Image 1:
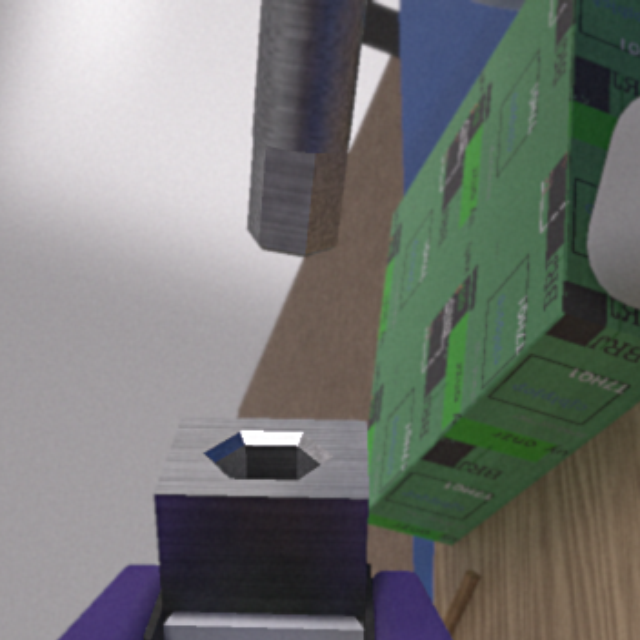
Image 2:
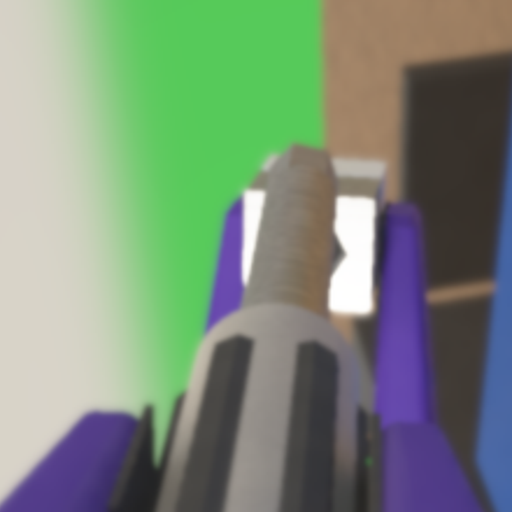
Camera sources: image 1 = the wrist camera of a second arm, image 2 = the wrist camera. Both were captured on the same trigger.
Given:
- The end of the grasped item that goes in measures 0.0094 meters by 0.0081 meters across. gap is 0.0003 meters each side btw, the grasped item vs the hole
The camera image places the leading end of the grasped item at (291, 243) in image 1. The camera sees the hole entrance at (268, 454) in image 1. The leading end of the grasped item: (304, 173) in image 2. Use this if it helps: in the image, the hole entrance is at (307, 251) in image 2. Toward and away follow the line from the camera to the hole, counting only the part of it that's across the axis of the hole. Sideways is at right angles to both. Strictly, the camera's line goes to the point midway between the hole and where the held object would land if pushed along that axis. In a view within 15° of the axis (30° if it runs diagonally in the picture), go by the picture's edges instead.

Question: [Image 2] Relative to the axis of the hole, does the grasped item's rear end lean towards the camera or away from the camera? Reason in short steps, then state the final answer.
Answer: Tip at (304, 173)
50 mm back along its center line: (280, 348)
If it were straight, that would be at (230, 304)
The difference has a component of 18.7 px away from the camera
At about 9.35 px/mm, that's 18.7 / 9.35 = 2.0 mm
Its rear end leans asin(2.0 / 50) = 2° that way, so its tip points towards the camera
Answer: Away

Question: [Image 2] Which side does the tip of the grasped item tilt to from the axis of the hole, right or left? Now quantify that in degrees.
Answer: Left, 7°

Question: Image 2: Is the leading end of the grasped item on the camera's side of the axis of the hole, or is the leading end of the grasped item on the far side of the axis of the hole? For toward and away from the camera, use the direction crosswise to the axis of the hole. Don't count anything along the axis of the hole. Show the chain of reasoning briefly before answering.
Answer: Image 2: tip at (304, 173), hole at (307, 251)
Image 1: tip at (291, 243), hole at (268, 454)
Let g be the gap along the axis, d the offset away from image 2's camera, and s the offset to the right in image 2
s ≈ -5.3 mm
In image 2 it looks -9.2 mm out along the axis: 0.34 g + 0.94 d + 0.04 s = -9.2
In image 1 it looks 21.1 mm out along the axis: 0.91 g - 0.37 d - 0.2 s = 21.1
Solving: g = 15.8 mm, d = -15.3 mm
Answer: Camera's side

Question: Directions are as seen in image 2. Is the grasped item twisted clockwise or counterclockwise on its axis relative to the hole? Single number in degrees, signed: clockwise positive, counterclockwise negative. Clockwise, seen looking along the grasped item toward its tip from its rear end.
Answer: +11
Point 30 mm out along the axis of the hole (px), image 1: (263, 111)
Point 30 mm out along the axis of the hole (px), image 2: (274, 324)
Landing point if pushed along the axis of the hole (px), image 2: (320, 145)
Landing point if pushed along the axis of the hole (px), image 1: (291, 391)

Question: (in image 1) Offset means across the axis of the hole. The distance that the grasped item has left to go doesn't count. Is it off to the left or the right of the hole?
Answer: right

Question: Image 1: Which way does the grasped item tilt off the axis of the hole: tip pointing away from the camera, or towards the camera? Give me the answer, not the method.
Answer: Away
